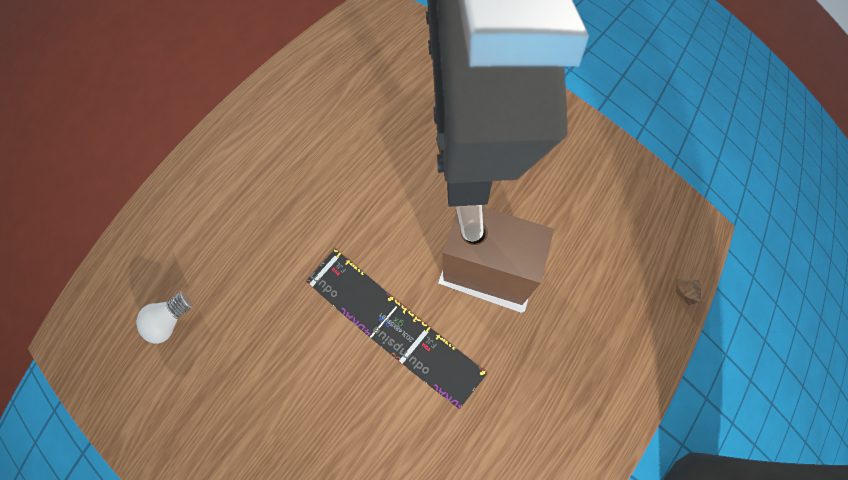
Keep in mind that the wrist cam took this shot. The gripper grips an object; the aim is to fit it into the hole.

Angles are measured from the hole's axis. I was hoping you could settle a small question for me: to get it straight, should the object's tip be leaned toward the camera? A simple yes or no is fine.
Yes
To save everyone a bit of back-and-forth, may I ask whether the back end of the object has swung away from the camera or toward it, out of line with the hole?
Toward
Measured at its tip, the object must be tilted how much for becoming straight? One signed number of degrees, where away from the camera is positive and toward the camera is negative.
-3°
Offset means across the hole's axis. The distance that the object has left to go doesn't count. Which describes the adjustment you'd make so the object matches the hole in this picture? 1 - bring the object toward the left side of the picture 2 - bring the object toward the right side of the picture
2
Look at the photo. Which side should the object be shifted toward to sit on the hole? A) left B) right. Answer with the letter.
B
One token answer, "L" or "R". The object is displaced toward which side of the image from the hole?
L
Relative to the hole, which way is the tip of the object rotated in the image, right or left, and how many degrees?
Right, 6 degrees
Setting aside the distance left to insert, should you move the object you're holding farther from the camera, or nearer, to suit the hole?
Farther
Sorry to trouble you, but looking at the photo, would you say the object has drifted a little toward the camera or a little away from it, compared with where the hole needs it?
toward
